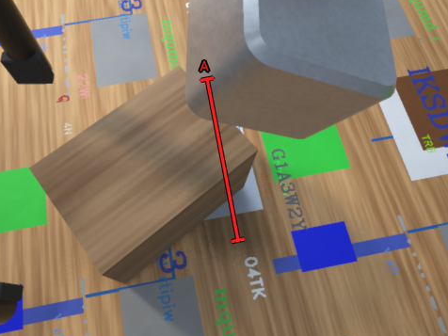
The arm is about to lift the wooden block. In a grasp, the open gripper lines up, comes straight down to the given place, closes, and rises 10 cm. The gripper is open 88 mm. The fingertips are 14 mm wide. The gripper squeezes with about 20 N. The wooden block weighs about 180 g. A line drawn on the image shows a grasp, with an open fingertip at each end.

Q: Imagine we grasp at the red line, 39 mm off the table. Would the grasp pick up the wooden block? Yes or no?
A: No
